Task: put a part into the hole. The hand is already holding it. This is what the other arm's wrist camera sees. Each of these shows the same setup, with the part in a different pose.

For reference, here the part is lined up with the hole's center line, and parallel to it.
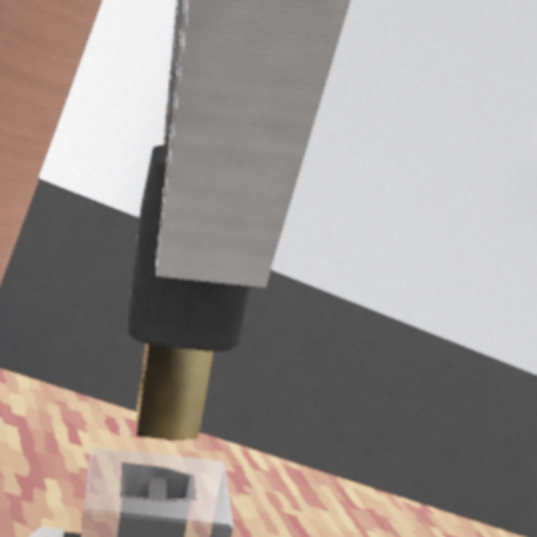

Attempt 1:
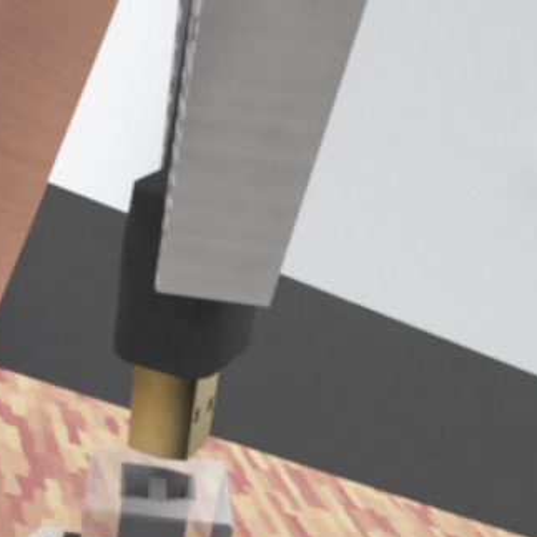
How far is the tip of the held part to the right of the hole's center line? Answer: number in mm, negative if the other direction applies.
0.7
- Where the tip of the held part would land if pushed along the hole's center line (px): (162, 488)

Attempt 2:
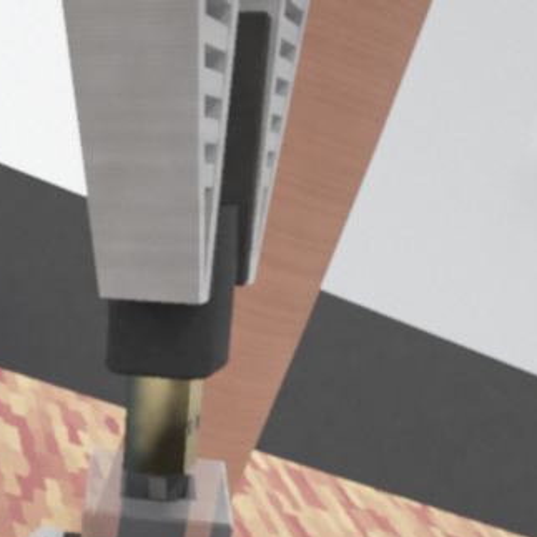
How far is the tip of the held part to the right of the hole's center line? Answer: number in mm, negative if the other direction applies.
0.1
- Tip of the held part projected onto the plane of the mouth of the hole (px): (158, 483)

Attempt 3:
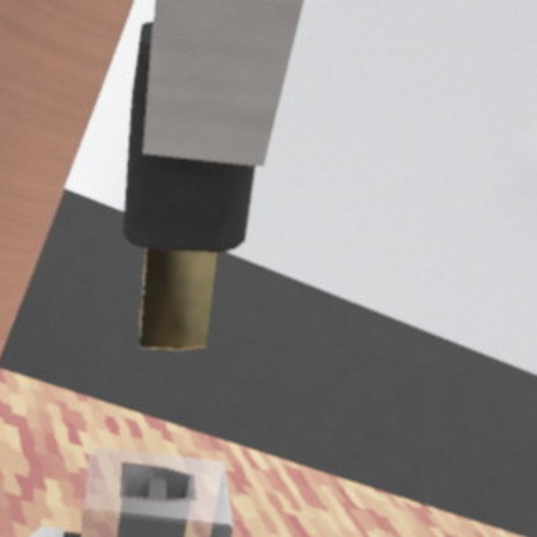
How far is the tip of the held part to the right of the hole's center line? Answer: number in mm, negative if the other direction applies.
-1.0
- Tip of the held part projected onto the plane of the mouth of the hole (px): (149, 487)
